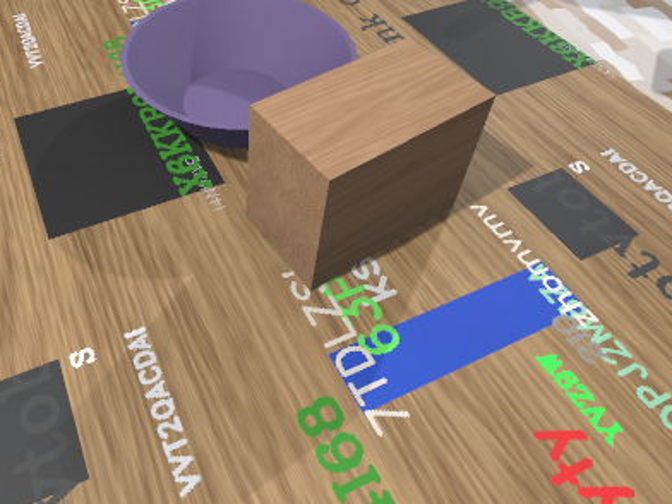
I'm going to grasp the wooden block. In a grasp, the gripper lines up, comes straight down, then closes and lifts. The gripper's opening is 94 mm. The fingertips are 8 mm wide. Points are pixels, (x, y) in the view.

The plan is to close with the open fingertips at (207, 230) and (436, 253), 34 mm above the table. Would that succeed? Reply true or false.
false
